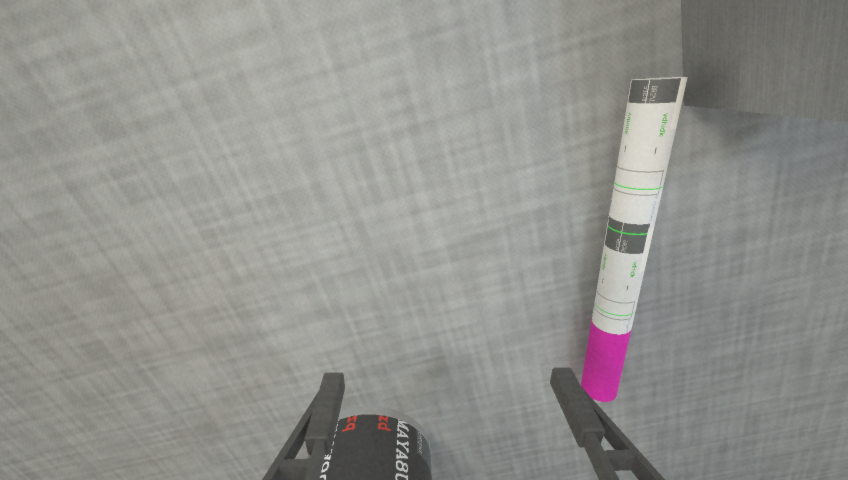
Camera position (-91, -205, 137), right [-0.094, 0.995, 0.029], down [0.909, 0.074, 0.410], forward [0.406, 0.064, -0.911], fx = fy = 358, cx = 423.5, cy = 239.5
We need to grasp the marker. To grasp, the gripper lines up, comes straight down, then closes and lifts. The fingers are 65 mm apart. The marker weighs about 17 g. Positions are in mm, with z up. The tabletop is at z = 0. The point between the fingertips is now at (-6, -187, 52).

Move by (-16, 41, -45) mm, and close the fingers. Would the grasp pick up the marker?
No
